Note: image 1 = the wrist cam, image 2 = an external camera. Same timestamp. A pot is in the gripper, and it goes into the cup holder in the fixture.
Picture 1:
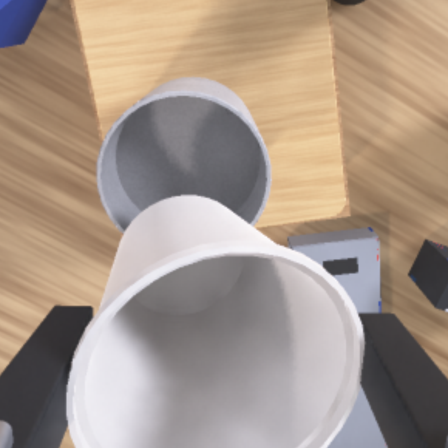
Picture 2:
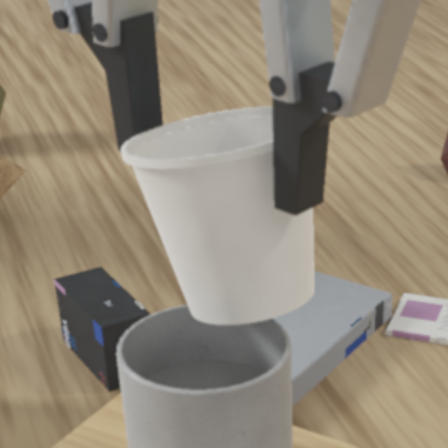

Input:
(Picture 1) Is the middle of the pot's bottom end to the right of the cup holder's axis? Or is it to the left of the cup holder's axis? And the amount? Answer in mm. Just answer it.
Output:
right, 3.6 mm
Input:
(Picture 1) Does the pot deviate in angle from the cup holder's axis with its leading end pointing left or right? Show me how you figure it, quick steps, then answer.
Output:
Leading end at (184, 257)
30 mm back along its center line: (208, 330)
If it were straight, that would be at (173, 331)
The difference has a component of 34.1 px right
At about 5.29 px/mm, that's 34.1 / 5.29 = 6.4 mm
Its rear end leans asin(6.4 / 30) = 12° that way, so its leading end points left
Final answer: left
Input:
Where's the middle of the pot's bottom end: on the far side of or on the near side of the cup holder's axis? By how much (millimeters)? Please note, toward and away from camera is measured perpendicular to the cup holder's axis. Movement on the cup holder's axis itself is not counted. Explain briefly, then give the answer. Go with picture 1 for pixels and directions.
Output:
Picture 1: leading end at (184, 257), cup holder at (183, 178)
Picture 2: leading end at (252, 299), cup holder at (204, 344)
Let g be the gap along the axis, d the offset away from picture 1's camera, and s the offset to the right in picture 1
s ≈ 3.6 mm
In picture 1 it looks 19.3 mm out along the axis: 0.3 g + 0.95 d - 0.05 s = 19.3
In picture 2 it looks 11.3 mm out along the axis: 0.86 g + 0.3 d + 0.42 s = 11.3
Solving: g = 4.8 mm, d = 19.0 mm
Final answer: far side, 19.0 mm
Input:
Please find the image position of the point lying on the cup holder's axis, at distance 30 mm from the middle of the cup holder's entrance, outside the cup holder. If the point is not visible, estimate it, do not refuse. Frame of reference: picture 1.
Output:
(173, 225)
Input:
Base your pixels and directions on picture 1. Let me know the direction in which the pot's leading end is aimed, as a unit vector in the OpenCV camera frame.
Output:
[-0.22, -0.23, 0.95]
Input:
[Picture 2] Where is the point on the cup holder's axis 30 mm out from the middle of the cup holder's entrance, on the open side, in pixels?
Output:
(197, 238)
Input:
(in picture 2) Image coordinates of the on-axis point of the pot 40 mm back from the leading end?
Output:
(222, 150)
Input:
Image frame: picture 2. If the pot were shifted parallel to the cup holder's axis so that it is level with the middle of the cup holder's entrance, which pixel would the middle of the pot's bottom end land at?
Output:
(253, 315)
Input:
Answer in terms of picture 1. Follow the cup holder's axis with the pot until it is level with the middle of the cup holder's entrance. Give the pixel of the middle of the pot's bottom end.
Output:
(185, 249)
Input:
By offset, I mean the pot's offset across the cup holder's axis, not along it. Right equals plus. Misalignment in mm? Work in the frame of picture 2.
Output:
13.1 mm
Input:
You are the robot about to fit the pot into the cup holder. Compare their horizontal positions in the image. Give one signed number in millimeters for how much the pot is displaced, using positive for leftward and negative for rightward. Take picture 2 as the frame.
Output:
-13.1 mm
